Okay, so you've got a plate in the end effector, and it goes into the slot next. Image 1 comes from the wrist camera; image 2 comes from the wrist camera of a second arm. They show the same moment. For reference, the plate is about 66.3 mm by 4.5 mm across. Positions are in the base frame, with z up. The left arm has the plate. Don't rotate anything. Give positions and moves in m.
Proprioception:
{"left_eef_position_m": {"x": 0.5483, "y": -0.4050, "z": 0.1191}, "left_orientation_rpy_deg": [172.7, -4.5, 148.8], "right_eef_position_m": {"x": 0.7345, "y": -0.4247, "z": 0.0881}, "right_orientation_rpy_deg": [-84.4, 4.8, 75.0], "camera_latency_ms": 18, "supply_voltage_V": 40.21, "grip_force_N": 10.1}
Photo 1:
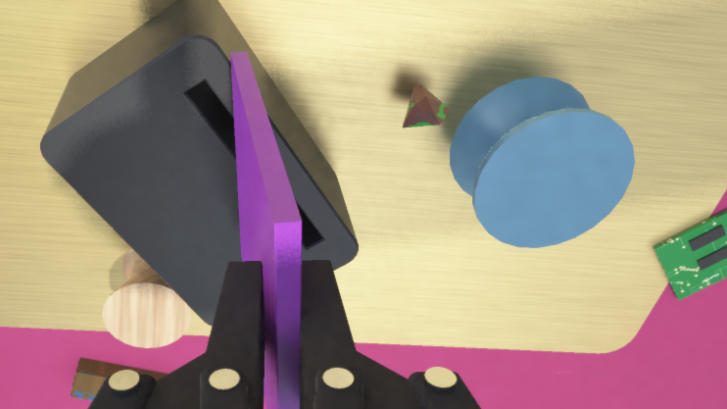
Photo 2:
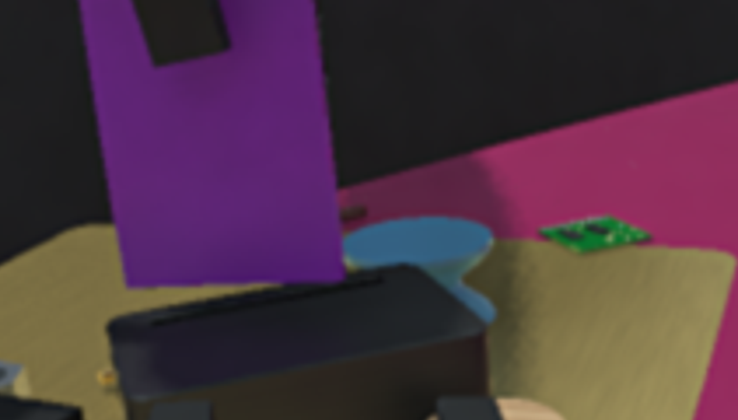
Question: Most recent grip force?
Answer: 10.1 N

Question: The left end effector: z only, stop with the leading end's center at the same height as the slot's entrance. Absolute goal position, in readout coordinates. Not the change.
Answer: {"x": 0.5483, "y": -0.4050, "z": 0.1119}
